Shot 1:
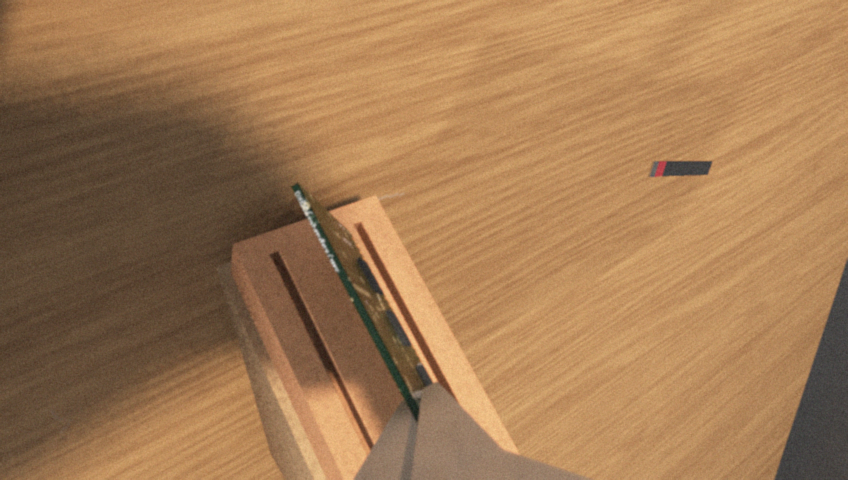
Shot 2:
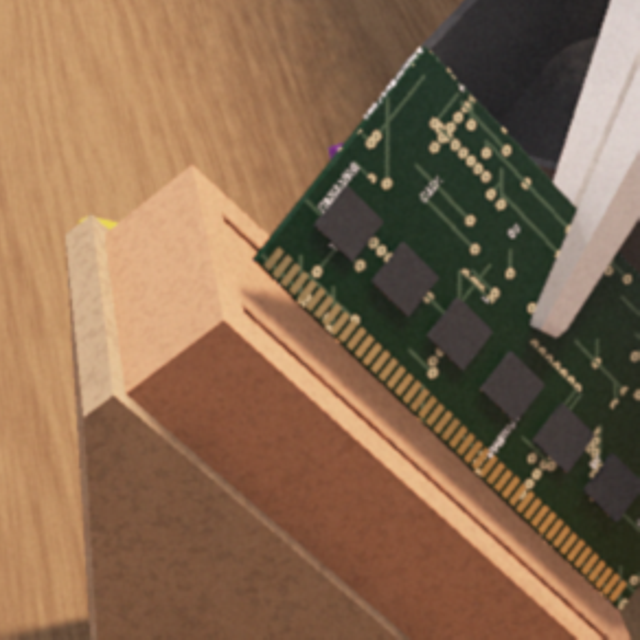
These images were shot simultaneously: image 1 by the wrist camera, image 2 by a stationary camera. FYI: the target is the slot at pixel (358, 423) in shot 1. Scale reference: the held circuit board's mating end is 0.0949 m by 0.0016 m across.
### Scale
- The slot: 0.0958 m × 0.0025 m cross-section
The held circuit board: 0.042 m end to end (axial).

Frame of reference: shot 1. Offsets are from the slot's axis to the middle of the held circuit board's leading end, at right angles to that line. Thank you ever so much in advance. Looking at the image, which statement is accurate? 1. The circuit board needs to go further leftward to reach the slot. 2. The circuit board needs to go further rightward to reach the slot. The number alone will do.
1
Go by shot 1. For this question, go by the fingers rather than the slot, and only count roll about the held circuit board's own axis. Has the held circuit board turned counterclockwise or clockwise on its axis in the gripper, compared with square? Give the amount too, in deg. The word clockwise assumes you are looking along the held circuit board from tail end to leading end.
Counterclockwise, 1°
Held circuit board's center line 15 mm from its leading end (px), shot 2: [502, 369]
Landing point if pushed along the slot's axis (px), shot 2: [425, 458]
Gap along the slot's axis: 3.9 mm
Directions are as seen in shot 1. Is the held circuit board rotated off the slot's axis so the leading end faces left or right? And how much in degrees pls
Right, 25°
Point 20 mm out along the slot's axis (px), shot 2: [510, 323]
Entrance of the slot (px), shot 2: [412, 392]
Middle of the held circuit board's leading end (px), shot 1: [436, 394]
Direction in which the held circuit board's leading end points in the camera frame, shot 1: [0.13, 0.23, 0.97]
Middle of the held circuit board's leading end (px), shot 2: [444, 444]
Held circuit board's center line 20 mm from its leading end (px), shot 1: [425, 397]
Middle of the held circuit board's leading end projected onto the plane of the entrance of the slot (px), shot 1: [431, 397]
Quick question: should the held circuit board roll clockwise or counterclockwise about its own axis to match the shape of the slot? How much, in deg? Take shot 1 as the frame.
Clockwise, 1°
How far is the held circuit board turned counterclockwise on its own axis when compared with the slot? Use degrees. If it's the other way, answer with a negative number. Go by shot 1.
1
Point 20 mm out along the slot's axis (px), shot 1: [379, 408]
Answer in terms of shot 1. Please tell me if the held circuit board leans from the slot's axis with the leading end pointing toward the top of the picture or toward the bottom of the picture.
Up
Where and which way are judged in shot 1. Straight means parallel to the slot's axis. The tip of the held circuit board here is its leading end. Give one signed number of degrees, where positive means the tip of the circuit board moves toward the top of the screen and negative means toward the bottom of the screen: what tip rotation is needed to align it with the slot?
-13
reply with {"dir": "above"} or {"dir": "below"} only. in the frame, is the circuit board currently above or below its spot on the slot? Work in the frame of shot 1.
{"dir": "above"}
